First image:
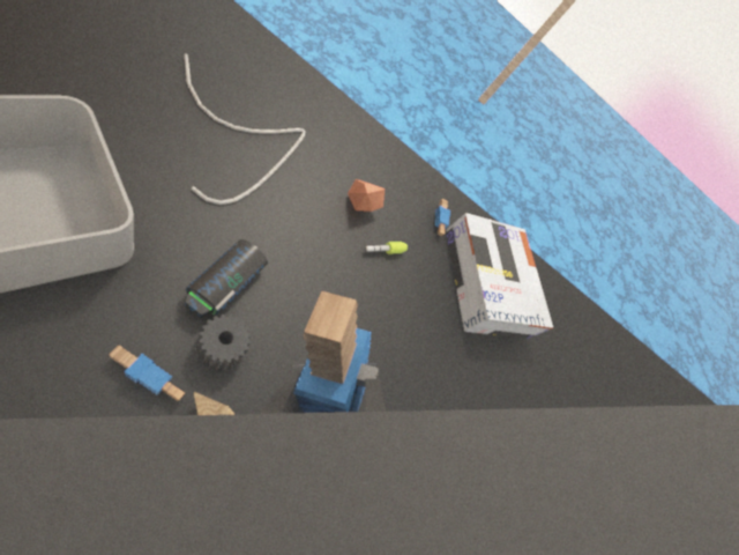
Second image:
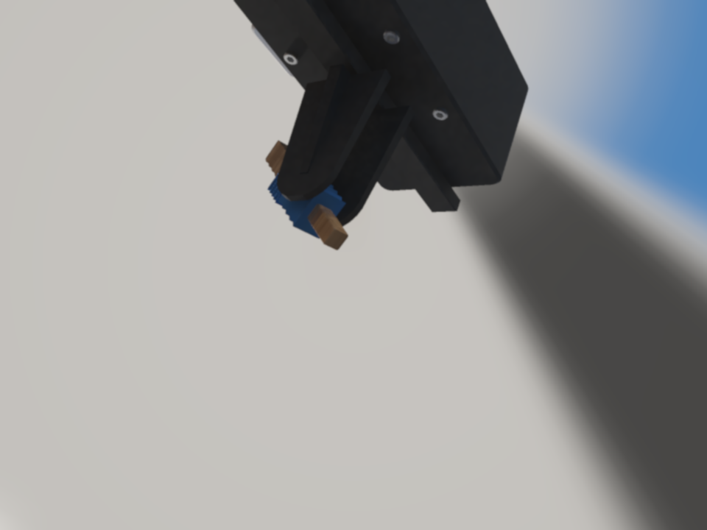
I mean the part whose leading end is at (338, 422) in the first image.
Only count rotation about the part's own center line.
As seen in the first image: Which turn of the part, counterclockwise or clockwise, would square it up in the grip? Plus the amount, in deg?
counterclockwise, 17.1°
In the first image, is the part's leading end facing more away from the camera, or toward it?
away
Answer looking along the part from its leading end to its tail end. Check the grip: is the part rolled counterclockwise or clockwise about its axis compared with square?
counterclockwise
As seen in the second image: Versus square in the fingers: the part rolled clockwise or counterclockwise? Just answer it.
counterclockwise
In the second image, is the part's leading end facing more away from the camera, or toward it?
toward
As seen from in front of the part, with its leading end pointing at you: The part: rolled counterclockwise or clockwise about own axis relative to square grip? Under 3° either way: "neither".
counterclockwise
